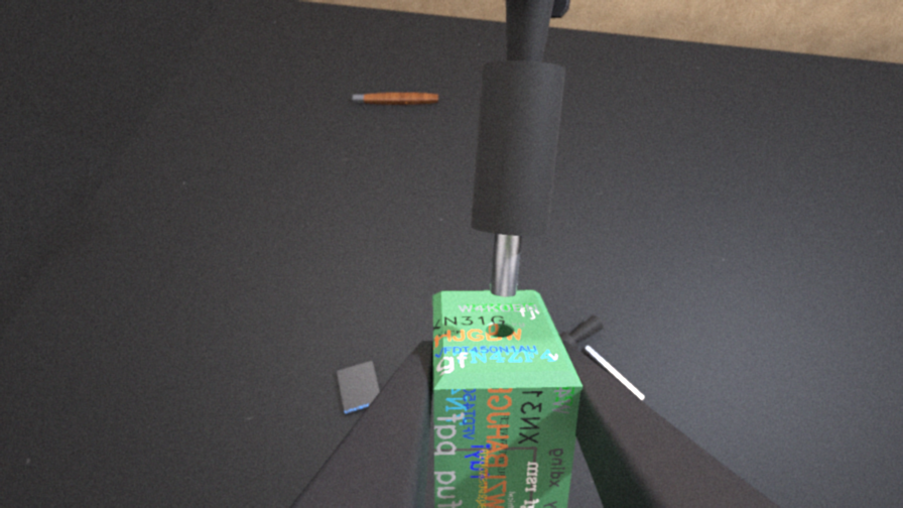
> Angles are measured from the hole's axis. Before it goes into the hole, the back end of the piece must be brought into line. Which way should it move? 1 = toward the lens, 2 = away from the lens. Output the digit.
1

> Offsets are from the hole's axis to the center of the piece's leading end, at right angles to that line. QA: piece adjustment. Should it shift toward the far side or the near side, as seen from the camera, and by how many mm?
Far side, 4.7 mm

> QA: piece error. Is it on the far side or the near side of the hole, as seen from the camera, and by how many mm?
Near side, 4.7 mm

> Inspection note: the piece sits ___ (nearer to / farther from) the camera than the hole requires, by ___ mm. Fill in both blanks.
Nearer to, 4.7 mm

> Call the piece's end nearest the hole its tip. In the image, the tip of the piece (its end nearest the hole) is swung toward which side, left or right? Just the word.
left

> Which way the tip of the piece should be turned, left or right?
It should be turned to the right.

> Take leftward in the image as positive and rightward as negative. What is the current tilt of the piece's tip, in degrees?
2°
